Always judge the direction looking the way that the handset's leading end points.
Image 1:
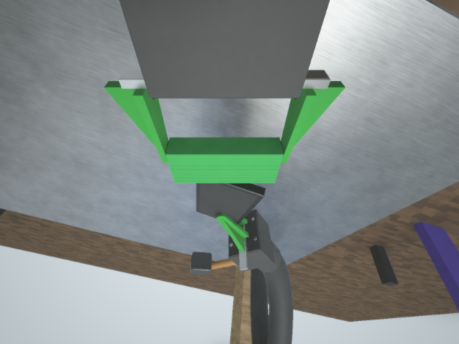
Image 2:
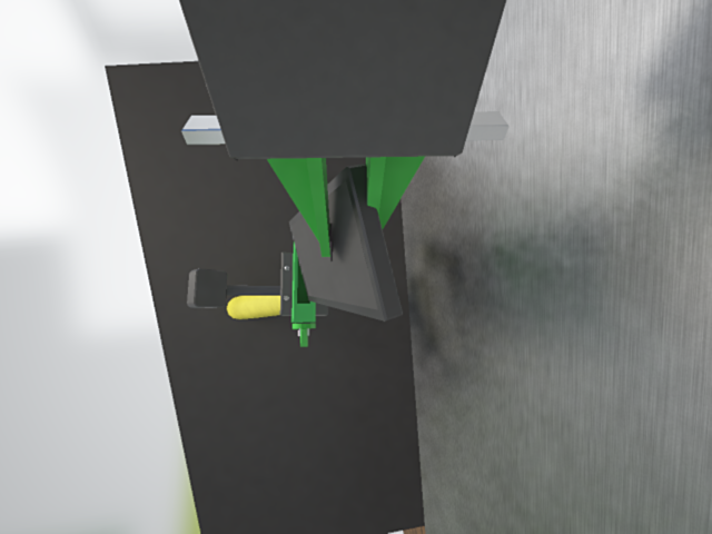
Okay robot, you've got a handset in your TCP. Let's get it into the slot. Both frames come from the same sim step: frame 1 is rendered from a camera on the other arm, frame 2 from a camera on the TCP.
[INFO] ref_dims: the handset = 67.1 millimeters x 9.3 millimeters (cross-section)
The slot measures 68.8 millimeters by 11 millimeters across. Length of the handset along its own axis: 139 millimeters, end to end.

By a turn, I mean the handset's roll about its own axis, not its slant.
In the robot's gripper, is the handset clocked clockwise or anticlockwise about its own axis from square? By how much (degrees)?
14° anticlockwise
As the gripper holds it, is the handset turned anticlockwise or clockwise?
anticlockwise
